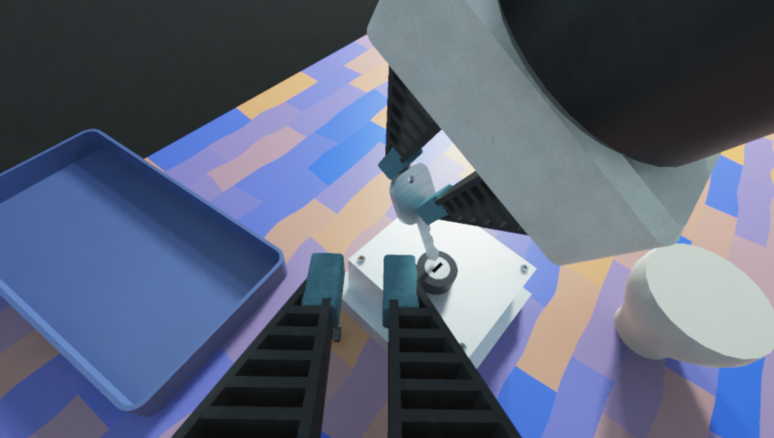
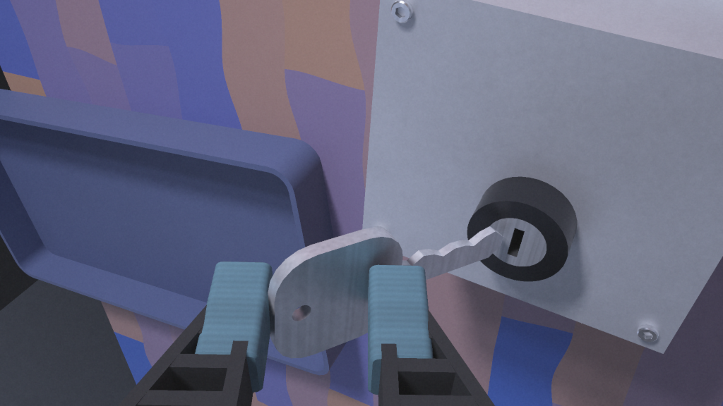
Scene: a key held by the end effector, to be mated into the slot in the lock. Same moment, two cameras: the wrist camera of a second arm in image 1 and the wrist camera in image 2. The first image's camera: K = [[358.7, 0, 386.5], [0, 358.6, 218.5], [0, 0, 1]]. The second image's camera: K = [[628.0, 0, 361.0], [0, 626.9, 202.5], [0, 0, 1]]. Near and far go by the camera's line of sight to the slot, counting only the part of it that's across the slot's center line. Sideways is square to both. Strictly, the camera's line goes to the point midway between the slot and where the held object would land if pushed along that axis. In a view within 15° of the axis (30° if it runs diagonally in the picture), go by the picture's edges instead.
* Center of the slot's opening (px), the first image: (437,267)
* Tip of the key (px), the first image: (435,259)
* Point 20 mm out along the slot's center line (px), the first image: (445,248)
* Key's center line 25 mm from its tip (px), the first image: (422,221)
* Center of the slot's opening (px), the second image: (515,242)
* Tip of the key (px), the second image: (499,238)
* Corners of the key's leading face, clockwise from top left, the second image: (497,231), (503,236), (501,244), (495,239)
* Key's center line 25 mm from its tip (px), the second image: (406,270)
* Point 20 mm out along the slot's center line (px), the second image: (490,301)
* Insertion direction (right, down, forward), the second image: [0.44, -0.56, 0.70]
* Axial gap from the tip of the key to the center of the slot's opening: 2.3 mm
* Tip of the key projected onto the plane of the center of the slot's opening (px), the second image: (502,232)
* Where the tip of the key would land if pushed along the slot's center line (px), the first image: (434,261)
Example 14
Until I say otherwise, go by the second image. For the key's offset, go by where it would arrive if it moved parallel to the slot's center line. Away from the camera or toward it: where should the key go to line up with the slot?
Away from it
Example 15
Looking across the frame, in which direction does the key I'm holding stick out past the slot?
To the left.
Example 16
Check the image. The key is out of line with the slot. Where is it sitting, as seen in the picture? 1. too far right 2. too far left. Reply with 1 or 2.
2
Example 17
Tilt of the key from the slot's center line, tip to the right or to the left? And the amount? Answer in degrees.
35 deg right
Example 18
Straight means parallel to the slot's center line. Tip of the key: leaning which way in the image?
Right
